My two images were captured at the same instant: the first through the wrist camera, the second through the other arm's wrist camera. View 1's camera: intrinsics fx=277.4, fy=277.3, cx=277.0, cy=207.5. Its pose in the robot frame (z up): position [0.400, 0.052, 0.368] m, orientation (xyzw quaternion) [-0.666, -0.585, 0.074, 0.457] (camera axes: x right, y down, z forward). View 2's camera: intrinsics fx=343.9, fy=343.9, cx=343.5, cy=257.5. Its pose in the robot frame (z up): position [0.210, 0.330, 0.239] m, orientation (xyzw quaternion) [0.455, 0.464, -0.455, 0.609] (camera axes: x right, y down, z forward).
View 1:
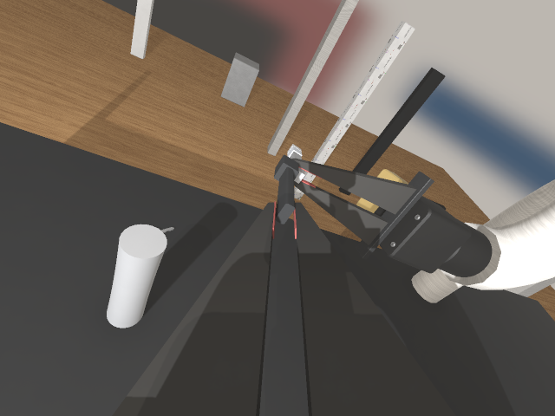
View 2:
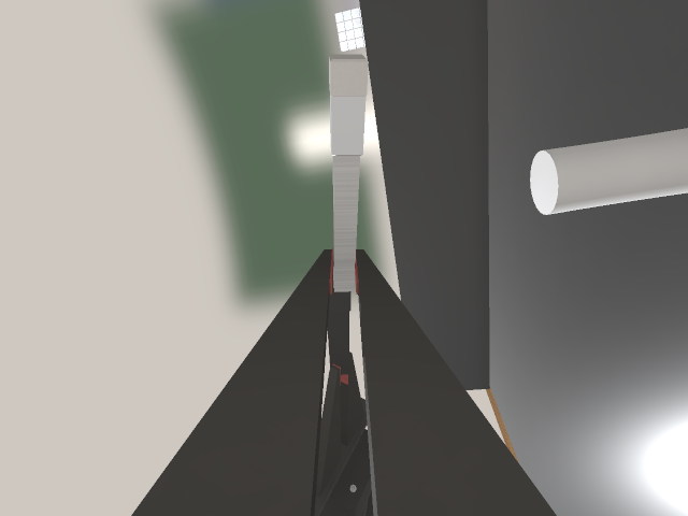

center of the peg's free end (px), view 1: (297, 176)
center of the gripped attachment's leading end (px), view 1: (286, 165)
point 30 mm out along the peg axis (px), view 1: (299, 189)
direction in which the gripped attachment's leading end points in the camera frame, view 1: [0.04, -0.44, 0.89]
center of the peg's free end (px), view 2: (343, 285)
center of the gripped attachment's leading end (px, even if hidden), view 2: (336, 269)
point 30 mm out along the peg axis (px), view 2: (342, 329)
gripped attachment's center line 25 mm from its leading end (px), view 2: (337, 306)
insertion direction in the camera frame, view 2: [0.02, -0.80, -0.61]
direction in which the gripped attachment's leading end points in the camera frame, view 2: [-0.02, -0.79, -0.61]
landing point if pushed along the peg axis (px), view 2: (336, 268)
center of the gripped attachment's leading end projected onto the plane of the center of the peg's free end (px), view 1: (286, 165)
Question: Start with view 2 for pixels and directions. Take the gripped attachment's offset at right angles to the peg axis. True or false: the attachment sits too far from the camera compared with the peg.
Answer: True
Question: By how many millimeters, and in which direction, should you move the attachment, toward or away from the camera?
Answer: 12.1 mm toward the camera
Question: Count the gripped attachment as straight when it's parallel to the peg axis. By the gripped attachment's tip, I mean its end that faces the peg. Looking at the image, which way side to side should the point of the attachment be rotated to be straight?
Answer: Right
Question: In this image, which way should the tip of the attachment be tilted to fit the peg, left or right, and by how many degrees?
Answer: Right, 2 degrees
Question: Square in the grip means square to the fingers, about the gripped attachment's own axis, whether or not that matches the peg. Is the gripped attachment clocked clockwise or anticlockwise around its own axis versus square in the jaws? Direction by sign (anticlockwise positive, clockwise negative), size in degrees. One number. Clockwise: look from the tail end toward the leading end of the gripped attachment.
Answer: -32
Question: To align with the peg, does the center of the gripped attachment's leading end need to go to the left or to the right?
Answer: right
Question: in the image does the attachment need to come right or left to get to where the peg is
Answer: right
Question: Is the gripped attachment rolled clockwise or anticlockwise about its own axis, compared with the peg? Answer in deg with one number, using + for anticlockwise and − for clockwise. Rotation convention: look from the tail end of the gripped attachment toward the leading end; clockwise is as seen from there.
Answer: 2
